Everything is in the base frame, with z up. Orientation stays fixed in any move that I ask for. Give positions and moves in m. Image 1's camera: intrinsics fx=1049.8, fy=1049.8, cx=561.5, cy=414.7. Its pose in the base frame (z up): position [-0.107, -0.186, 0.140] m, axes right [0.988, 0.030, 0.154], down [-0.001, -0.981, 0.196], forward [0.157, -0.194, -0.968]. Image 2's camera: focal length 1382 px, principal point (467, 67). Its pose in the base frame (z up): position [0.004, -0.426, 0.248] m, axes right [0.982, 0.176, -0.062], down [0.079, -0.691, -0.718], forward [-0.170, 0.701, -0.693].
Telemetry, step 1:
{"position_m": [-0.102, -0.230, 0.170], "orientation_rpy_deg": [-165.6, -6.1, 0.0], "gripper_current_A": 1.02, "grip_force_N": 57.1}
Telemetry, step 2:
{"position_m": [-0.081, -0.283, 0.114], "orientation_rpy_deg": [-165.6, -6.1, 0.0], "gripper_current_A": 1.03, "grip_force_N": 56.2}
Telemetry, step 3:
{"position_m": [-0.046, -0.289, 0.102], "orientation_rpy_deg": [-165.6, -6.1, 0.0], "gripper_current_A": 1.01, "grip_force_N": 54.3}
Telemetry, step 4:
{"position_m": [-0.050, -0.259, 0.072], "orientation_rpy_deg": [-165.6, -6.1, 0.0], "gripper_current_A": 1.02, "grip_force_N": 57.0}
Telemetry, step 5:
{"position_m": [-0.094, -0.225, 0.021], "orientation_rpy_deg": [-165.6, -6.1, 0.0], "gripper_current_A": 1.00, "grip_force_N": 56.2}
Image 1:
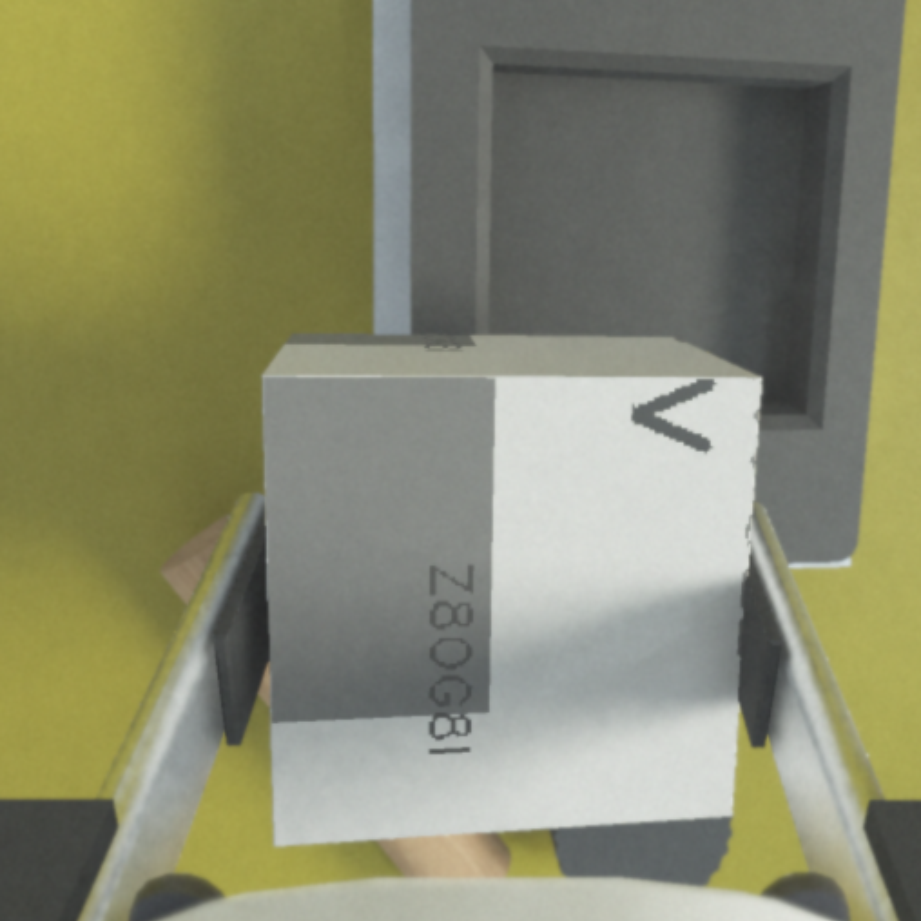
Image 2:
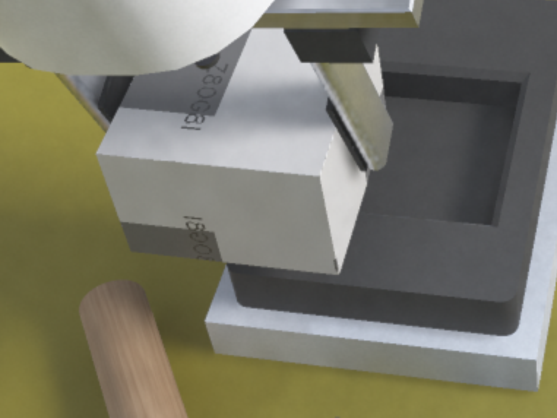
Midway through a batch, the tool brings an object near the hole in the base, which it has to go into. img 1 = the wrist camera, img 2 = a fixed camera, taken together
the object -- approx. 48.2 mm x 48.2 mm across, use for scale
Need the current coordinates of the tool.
[-0.094, -0.225, 0.021]
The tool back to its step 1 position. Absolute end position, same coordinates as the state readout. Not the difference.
[-0.102, -0.230, 0.170]
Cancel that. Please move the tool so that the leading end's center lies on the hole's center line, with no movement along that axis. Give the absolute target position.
[-0.068, -0.190, 0.021]
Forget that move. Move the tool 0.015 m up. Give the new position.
[-0.094, -0.225, 0.036]
